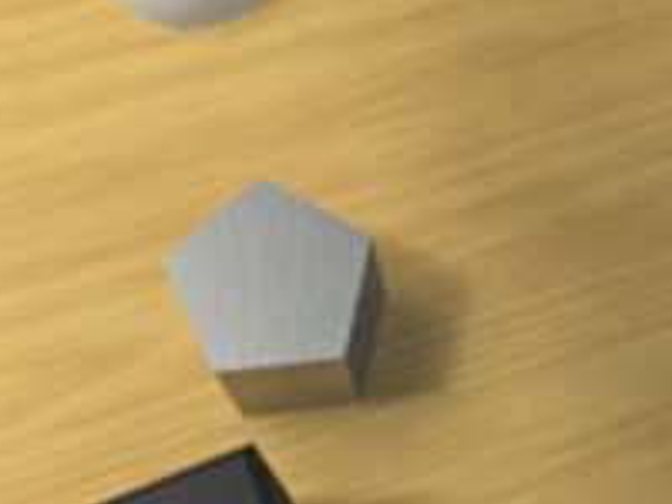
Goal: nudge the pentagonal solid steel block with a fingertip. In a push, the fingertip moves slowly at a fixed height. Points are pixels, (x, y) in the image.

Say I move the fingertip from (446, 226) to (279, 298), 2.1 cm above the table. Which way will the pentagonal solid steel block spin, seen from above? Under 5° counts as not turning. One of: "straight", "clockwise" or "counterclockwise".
straight

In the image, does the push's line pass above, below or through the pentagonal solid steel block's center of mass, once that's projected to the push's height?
Through it

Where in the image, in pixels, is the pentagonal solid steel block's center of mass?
(283, 307)
